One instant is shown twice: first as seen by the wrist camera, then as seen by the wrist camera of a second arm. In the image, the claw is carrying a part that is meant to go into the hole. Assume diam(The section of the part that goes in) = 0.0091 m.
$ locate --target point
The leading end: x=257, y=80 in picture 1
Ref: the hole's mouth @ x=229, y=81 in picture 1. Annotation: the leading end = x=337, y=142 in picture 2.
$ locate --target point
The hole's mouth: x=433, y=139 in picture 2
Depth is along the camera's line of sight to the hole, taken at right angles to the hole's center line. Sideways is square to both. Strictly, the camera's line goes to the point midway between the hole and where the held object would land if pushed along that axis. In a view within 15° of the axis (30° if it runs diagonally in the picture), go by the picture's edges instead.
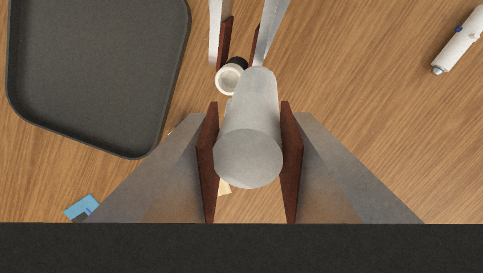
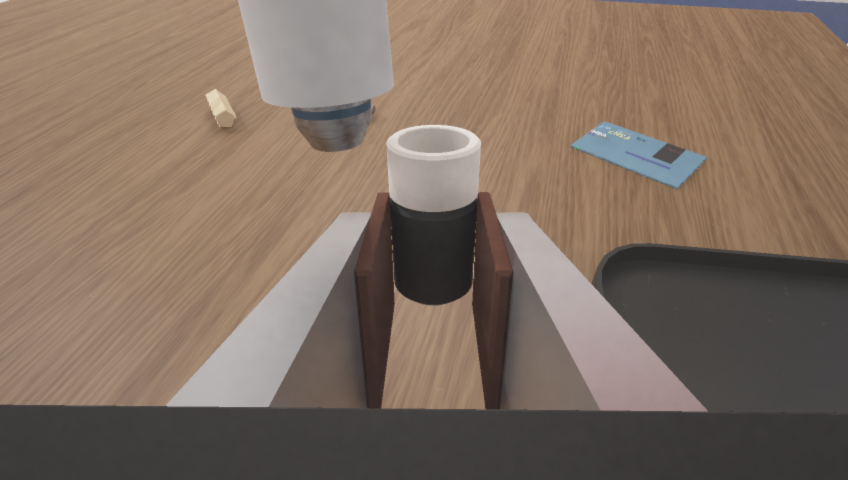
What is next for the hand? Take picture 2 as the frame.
Tilt the part's tail end 2.5° right, pivoting on its leading end. Move the part 12 mm right and 2 mm farther from the camera. Then guide it straight in.
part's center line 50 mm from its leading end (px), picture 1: x=249, y=140
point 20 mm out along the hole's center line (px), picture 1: x=218, y=97
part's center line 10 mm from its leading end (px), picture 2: x=323, y=55
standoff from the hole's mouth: 1 mm
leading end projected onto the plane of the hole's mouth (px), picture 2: x=338, y=149
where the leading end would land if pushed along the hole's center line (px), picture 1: x=258, y=79
